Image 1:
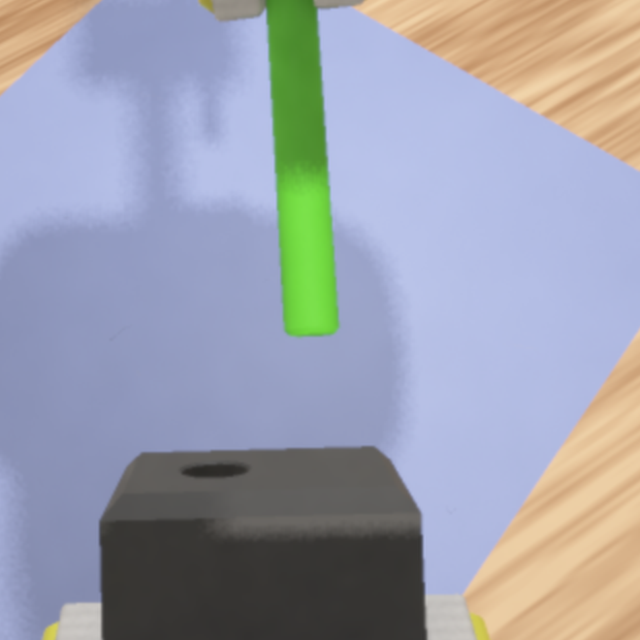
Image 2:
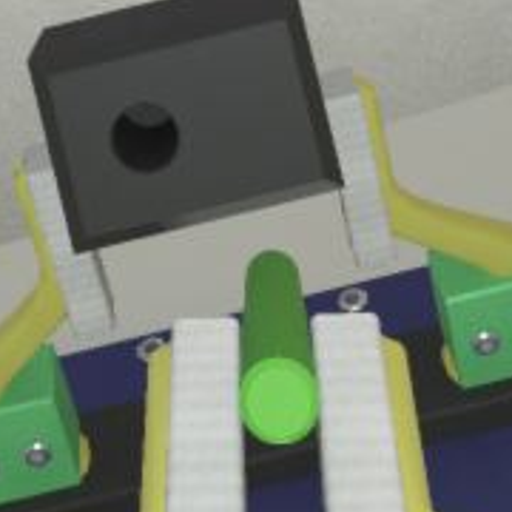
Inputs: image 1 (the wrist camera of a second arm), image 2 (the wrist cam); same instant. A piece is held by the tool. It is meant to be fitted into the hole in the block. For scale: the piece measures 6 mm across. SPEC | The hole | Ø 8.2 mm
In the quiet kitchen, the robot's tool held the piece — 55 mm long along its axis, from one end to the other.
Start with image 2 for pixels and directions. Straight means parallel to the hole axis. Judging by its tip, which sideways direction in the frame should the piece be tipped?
Left
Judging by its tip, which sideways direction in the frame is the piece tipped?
Right
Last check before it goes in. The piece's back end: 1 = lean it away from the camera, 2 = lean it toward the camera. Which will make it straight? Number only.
1
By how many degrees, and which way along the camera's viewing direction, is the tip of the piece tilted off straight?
10.0° away from the camera
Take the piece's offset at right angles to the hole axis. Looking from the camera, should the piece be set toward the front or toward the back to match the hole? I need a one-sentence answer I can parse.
It should be set toward the front.
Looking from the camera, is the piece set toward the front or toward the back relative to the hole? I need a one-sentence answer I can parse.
It is set toward the back.
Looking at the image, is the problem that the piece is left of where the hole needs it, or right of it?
It's right of it.
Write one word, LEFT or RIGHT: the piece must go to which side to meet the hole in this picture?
LEFT
